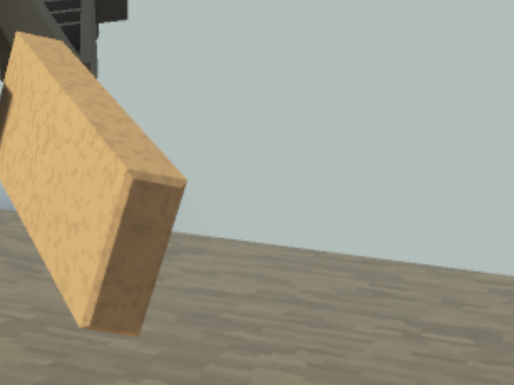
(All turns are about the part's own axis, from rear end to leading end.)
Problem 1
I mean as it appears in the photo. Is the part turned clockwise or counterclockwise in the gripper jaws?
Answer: Clockwise
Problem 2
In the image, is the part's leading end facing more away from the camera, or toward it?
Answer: Toward
